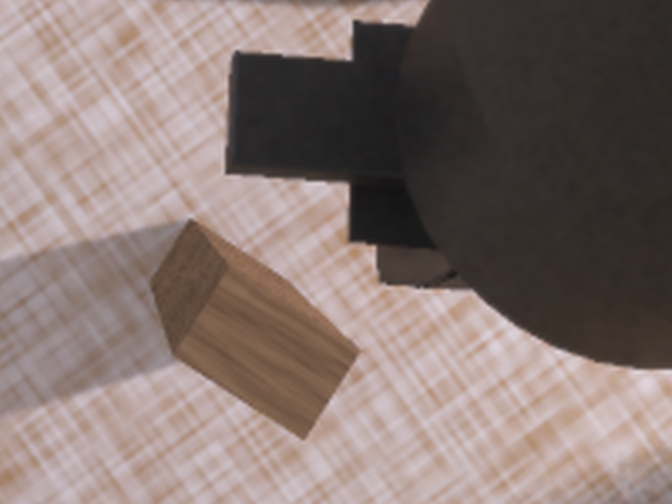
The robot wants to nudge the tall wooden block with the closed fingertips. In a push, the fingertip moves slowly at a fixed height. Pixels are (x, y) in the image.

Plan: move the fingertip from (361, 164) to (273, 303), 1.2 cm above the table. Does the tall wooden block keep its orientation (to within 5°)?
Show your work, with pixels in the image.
In the image, it goes mostly down.
The center of mass is at (238, 311). Projected to the push's height, it's at (220, 286).
The push's line passes right of the center of mass.
Pushing down, right of the center of mass, turns it clockwise.
Answer: No
